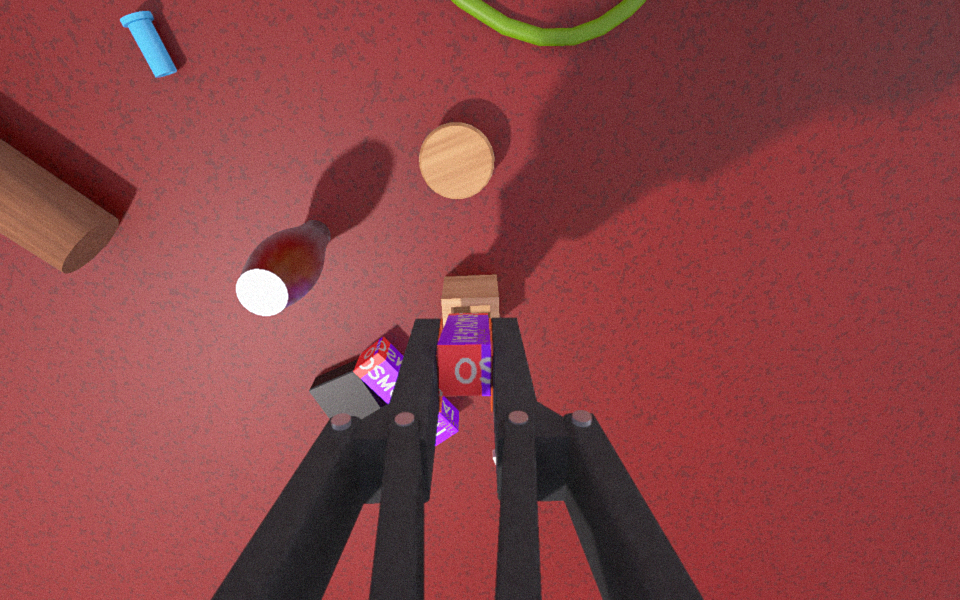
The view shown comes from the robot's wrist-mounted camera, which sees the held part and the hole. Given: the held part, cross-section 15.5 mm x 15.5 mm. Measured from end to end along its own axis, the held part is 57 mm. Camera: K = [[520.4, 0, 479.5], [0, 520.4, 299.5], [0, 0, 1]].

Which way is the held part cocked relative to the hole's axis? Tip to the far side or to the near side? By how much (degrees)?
Far side, 17°
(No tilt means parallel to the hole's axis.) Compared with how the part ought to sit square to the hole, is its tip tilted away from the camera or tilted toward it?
Away from the camera
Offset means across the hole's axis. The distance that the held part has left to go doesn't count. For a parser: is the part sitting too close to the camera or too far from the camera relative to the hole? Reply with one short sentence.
It is too close to the camera.
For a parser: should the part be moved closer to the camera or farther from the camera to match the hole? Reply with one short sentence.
It should be moved farther from the camera.
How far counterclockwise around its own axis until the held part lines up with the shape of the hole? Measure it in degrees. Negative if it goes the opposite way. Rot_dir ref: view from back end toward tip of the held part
2
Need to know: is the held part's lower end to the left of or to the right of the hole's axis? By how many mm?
Left, 1.0 mm
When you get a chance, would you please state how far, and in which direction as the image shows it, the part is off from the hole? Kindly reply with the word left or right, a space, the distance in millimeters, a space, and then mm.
left 1.0 mm
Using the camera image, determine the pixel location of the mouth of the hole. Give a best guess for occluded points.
(471, 323)
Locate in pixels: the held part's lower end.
(468, 332)
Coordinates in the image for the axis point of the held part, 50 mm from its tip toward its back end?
(464, 364)
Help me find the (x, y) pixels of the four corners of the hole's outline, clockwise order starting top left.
(450, 306), (490, 305), (491, 339), (453, 341)
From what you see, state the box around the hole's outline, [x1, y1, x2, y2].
[450, 305, 491, 341]
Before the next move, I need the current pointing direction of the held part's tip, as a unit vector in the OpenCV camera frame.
[0.00, -0.14, 0.99]
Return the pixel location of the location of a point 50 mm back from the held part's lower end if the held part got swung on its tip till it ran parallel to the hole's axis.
(466, 408)
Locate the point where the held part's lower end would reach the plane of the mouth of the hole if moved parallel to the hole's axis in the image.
(469, 320)
